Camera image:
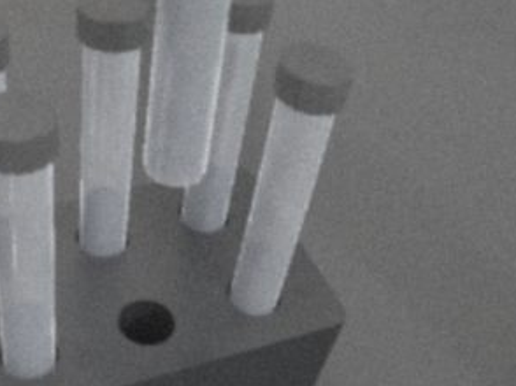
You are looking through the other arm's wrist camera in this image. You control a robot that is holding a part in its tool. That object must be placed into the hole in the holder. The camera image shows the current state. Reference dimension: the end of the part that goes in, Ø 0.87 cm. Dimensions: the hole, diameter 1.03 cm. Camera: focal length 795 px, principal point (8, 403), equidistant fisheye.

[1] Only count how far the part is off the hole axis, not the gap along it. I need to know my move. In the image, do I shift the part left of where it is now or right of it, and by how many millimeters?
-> Left of it, 0.9 mm
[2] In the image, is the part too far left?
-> No
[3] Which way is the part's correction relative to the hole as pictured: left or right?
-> Left
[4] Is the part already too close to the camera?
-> Yes
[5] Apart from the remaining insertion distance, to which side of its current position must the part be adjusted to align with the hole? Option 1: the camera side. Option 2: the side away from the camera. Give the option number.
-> 2
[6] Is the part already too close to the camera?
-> Yes
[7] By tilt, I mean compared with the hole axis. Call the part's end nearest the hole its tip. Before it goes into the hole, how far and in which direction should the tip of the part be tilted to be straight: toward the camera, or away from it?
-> 8° away from the camera
